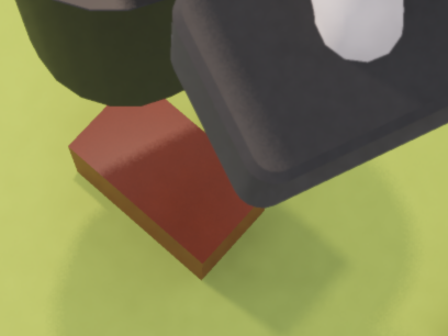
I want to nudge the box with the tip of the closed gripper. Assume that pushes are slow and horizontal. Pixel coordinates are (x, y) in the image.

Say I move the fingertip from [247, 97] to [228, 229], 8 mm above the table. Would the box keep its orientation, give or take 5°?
No
